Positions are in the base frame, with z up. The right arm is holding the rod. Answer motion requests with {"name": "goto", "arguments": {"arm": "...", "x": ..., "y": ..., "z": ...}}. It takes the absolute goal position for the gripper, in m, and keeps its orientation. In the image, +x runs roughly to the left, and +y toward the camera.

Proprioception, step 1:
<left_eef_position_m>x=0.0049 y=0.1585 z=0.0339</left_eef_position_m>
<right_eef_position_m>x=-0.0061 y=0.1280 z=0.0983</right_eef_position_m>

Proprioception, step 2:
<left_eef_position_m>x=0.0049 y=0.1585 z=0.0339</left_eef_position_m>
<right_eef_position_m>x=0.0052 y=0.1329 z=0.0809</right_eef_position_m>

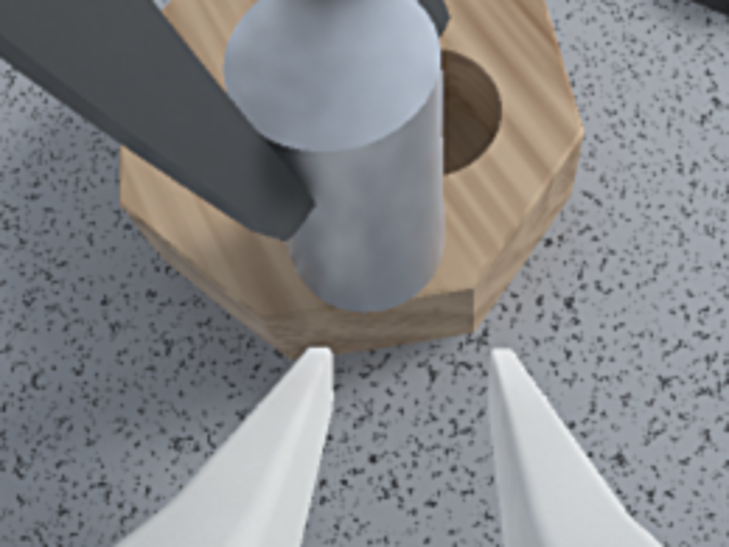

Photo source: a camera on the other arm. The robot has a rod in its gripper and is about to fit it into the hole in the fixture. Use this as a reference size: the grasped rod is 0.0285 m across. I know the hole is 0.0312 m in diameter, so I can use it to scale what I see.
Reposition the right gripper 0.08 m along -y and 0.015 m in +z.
{"name": "goto", "arguments": {"arm": "right", "x": 0.0052, "y": 0.0529, "z": 0.0959}}
